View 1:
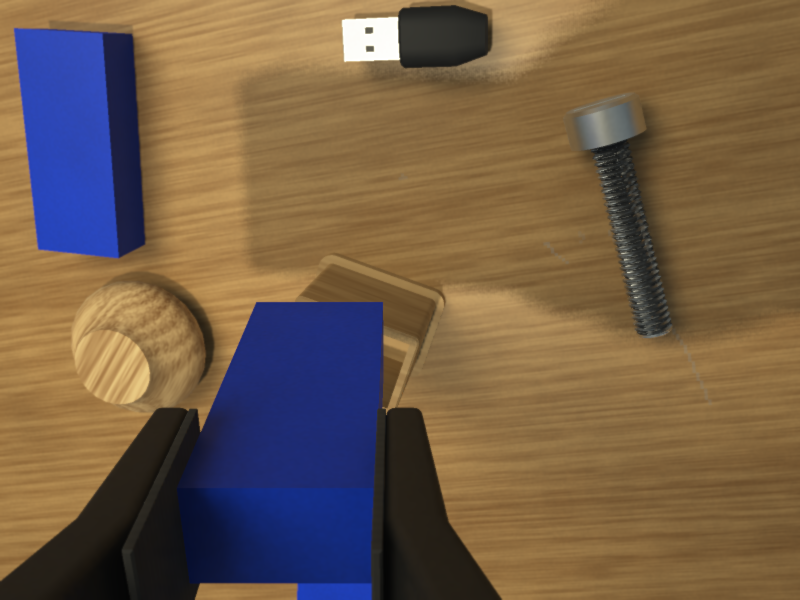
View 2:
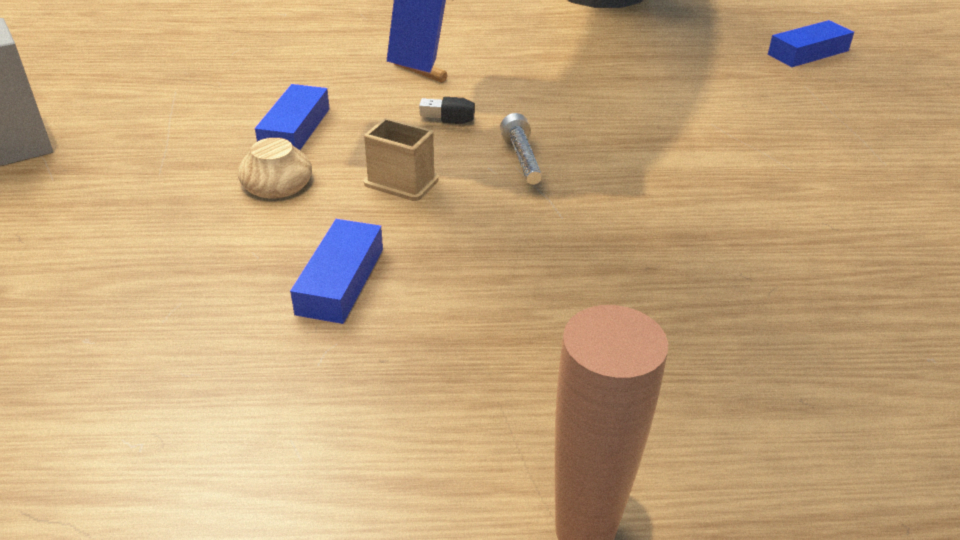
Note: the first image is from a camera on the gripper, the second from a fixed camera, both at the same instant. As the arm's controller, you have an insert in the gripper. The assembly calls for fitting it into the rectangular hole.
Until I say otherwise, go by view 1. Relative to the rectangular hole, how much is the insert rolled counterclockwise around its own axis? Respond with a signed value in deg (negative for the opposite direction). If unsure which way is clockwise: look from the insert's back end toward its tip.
17
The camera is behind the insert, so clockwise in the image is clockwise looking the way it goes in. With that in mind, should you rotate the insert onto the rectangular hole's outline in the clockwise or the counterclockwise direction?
Rotate it in the clockwise direction.
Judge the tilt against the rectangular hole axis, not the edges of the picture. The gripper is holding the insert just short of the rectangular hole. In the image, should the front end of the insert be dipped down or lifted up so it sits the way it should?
down
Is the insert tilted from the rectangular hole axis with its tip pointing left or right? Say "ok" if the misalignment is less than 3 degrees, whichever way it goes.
left
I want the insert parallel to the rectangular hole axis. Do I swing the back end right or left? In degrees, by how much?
left, 10 degrees
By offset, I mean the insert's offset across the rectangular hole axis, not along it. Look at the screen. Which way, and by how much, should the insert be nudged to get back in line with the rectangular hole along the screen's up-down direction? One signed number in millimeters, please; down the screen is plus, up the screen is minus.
+16.2 mm
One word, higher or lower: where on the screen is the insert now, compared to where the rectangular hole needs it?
higher
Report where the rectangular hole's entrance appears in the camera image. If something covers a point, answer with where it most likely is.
(345,357)
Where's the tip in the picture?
(321,337)
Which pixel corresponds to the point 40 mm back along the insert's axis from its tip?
(290,483)
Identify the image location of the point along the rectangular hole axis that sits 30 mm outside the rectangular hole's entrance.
(303,424)
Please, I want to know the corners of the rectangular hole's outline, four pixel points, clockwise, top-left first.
(302,305), (409,344), (387,408), (284,370)
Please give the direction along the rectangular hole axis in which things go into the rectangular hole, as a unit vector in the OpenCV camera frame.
[0.18, -0.32, 0.93]
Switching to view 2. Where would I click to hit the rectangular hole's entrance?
(398,132)
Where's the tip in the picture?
(411,60)
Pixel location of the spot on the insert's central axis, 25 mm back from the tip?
(418,10)
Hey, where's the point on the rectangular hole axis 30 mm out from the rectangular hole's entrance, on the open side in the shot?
(395,73)
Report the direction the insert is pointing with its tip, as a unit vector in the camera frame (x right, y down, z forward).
[-0.18, 0.69, 0.70]
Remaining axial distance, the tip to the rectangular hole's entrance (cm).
2.92 cm
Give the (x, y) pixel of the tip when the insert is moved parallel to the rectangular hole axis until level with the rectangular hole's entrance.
(413,116)
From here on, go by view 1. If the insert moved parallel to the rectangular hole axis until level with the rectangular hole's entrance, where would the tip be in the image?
(360,285)
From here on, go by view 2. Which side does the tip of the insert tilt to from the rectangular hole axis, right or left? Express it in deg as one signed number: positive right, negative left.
-9
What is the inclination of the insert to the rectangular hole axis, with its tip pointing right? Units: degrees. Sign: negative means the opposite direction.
-9
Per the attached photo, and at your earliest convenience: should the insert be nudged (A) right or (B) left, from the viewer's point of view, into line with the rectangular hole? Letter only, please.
B
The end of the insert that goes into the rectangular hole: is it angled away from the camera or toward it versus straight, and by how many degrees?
Away from the camera, 7°
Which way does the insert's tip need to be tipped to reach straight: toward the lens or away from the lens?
Toward the lens, by 7°.
